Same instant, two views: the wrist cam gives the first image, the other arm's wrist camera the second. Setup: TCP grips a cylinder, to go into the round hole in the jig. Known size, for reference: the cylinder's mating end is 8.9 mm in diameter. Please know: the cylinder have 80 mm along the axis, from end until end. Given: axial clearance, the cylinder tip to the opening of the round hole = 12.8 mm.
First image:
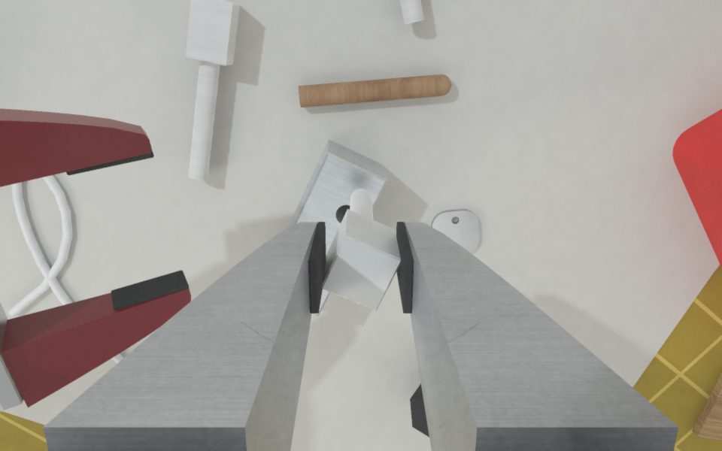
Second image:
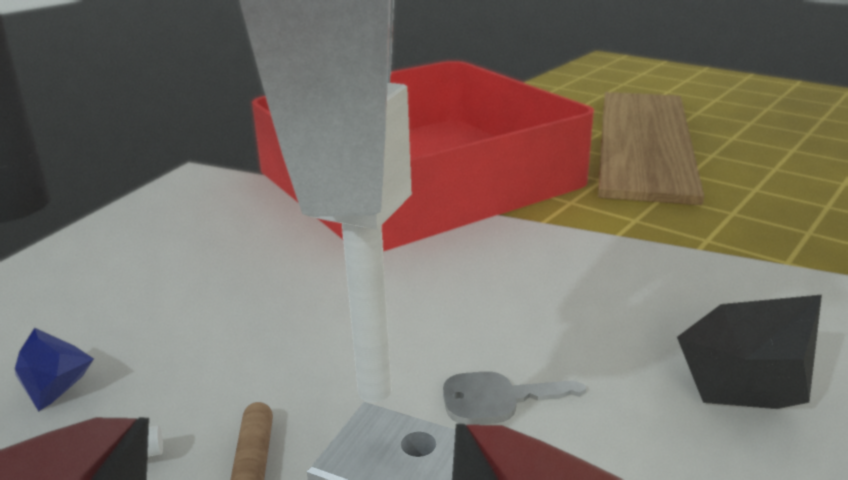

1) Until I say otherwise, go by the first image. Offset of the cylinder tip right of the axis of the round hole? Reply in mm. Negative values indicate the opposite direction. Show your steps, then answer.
Tip at [361, 198], round hole at [346, 214]
Gap along the axis ≈ 12.8 mm
Pushed straight in, it lands at [360, 190]
Its miss has a component of 16.2 px right
Scale that way ≈ 2.25 px/mm
Offset = 16.2 / 2.25 = 7.2 mm
Answer: 7.2
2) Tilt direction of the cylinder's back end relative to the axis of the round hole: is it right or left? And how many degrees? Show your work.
Tip at [361, 198]
50 mm back along its center line: [361, 238]
If it were straight, that would be at [367, 239]
The difference has a component of 6.0 px left
At about 3.02 px/mm, that's 6.0 / 3.02 = 2.0 mm
Its back end leans asin(2.0 / 50) = 2° that way, so its tip points right
Answer: 2 degrees left
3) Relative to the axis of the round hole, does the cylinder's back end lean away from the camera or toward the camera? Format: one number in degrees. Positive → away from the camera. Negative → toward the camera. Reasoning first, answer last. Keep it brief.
Tip at [361, 198]
50 mm back along its center line: [361, 238]
If it were straight, that would be at [367, 239]
The difference has a component of 1.5 px toward the camera
At about 2.84 px/mm, that's 1.5 / 2.84 = 0.5 mm
Its back end leans asin(0.5 / 50) = 1° that way, so its tip points away from the camera
Answer: -1
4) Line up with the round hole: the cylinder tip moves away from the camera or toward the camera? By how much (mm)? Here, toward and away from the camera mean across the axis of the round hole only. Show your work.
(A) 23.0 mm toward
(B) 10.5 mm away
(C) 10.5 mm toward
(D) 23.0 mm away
The first image: tip at [361, 198], round hole at [346, 214]
The second image: tip at [374, 390], round hole at [418, 443]
Let g be the gap along the axis, d the offset away from the first image's camera, and s the offset to the right in the first image
s ≈ 7.2 mm
In the first image it looks -6.5 mm out along the axis: 0.3 g + 0.95 d - 0.05 s = -6.5
In the second image it looks 13.8 mm out along the axis: 0.73 g + 0.05 d + 0.68 s = 13.8
Solving: g = 12.9 mm, d = -10.5 mm
Answer: B
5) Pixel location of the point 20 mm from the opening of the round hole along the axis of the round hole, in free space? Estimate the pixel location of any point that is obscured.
[346, 229]
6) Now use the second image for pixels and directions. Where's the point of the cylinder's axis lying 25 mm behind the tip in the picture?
[368, 312]
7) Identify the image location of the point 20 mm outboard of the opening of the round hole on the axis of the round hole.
[416, 383]
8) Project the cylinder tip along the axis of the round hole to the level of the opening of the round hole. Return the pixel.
[377, 428]
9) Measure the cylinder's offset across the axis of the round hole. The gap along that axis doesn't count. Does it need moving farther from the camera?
No.
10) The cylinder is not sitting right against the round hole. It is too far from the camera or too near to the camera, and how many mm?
Too far from the camera, by 6.8 mm.
